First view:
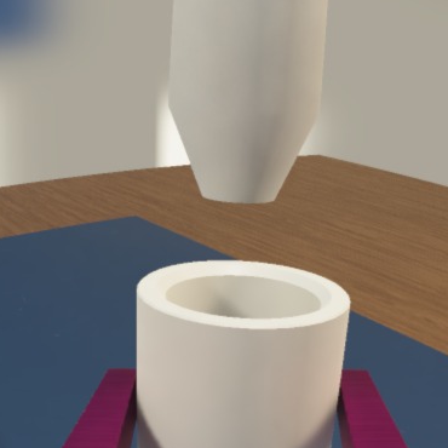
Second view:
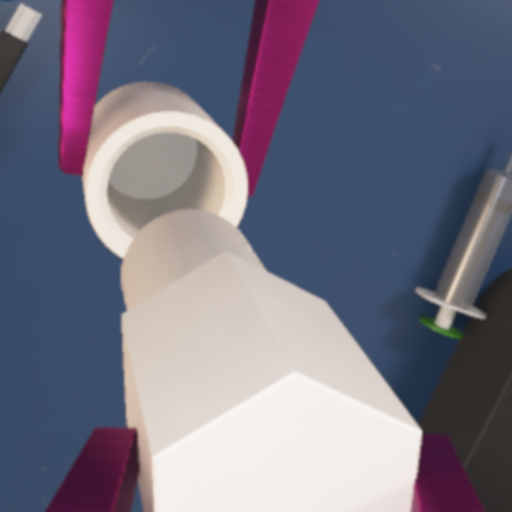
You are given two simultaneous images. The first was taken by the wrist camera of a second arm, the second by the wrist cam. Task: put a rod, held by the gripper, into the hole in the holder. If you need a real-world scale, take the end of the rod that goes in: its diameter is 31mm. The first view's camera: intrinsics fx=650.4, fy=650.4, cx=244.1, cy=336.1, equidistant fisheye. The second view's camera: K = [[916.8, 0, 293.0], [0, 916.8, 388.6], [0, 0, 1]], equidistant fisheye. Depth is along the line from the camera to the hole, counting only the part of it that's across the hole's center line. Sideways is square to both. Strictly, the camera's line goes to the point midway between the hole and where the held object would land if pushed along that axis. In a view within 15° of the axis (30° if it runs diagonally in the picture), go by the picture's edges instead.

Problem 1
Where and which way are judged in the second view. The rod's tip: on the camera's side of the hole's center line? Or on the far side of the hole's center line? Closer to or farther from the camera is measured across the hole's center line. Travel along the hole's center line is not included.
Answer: Far side
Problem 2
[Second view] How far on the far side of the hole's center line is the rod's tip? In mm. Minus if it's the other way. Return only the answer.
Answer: 10
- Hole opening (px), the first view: [244, 288]
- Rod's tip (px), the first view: [238, 196]
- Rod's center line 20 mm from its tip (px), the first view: [244, 102]
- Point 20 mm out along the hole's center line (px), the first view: [250, 190]
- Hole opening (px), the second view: [167, 192]
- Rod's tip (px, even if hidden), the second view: [177, 248]
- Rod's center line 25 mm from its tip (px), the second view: [191, 283]
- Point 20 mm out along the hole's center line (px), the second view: [177, 212]
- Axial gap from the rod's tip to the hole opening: 17 mm
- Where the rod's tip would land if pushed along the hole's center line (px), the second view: [169, 229]
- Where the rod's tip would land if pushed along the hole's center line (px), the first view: [233, 274]
